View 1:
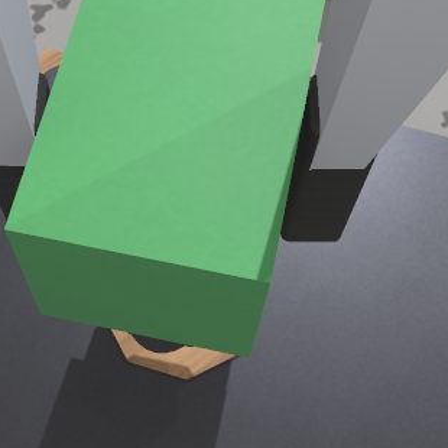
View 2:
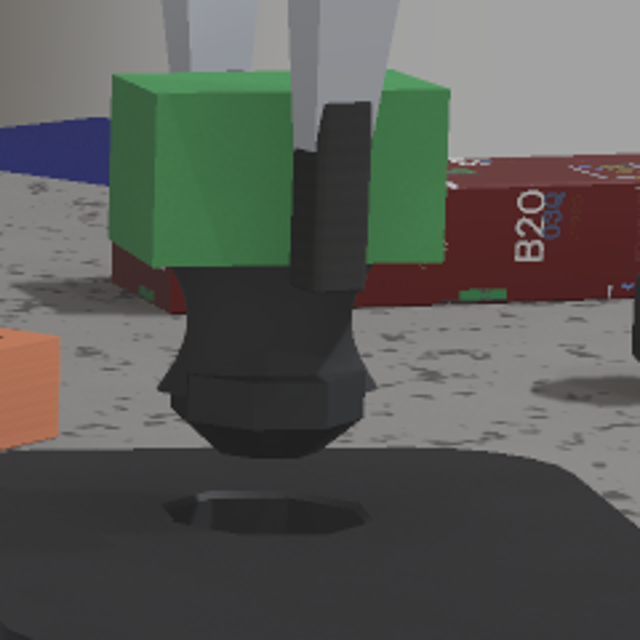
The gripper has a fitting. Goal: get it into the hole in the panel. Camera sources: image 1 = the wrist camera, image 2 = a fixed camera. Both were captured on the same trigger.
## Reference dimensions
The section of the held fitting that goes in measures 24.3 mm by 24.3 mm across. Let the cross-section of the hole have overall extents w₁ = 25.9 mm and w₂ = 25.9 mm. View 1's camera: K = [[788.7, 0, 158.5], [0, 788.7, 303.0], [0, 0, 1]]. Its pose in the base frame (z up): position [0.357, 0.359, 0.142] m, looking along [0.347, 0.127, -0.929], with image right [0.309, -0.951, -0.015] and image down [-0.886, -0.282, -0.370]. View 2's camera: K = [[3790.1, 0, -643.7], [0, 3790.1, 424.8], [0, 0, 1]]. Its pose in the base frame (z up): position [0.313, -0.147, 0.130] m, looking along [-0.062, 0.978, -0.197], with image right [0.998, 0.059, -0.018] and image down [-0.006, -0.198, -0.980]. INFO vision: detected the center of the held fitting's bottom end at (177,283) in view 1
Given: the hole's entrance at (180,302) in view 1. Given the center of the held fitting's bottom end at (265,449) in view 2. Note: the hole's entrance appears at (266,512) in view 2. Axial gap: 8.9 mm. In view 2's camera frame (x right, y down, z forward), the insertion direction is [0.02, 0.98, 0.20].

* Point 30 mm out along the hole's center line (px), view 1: (182,223)
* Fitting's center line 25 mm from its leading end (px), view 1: (177,211)
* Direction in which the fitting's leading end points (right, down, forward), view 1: [0.02, 0.37, 0.93]
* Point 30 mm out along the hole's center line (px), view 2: (273,299)
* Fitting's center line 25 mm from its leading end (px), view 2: (270,270)
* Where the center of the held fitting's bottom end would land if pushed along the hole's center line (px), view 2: (263,511)
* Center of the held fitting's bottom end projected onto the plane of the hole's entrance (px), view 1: (176,303)

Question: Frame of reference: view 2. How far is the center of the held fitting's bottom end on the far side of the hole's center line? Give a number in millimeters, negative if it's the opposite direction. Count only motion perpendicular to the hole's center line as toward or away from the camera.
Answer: 0.4

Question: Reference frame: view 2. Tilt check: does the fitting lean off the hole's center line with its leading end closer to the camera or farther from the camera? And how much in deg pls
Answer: 0°

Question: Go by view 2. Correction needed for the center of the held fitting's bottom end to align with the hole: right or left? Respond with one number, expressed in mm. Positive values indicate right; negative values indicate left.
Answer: 0.5

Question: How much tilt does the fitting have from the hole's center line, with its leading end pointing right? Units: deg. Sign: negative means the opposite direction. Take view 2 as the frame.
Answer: 0
